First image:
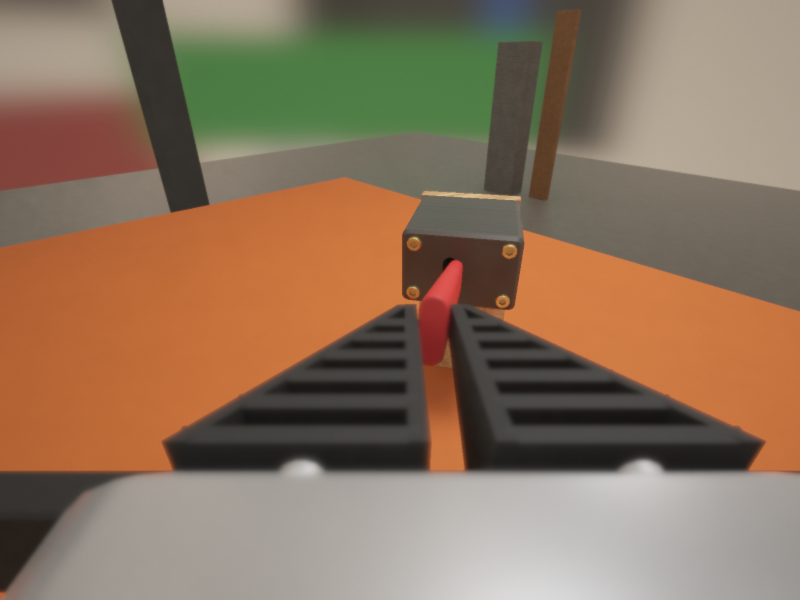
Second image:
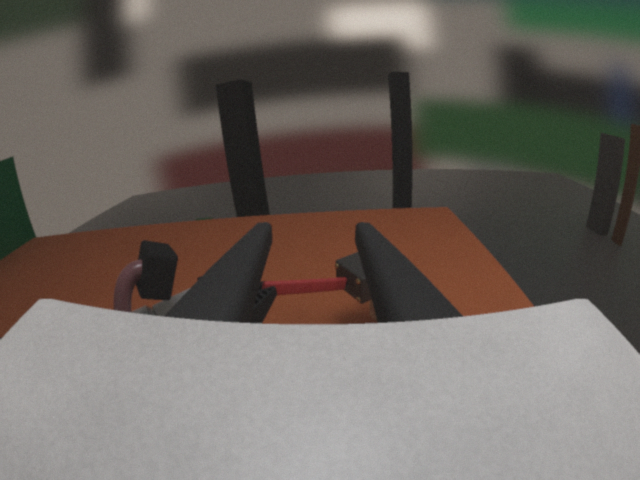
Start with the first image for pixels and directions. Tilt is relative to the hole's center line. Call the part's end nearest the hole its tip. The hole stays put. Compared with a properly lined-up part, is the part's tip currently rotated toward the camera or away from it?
The tip is rotated 20° away from the camera.
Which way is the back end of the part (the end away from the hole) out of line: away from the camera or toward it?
Toward it
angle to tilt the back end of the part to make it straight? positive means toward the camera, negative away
-20°
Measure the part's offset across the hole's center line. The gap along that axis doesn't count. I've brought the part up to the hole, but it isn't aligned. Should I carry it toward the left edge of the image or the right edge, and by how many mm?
The left edge, 2.6 mm
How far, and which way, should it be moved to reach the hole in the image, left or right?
2.6 mm left
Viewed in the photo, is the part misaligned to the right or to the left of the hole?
Right
